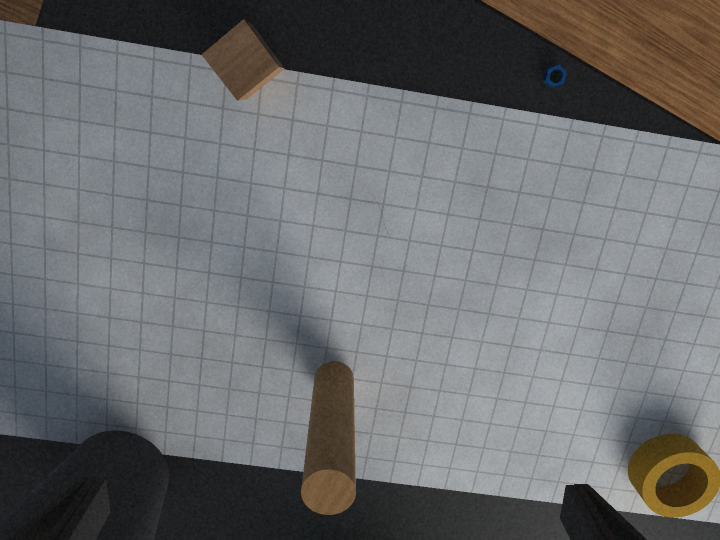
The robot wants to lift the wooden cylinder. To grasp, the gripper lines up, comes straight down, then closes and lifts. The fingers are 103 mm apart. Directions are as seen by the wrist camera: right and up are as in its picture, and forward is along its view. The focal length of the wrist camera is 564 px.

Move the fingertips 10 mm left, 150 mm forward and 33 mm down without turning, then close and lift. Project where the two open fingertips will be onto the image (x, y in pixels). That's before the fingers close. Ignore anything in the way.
(224, 440) and (433, 443)

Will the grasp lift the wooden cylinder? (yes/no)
yes
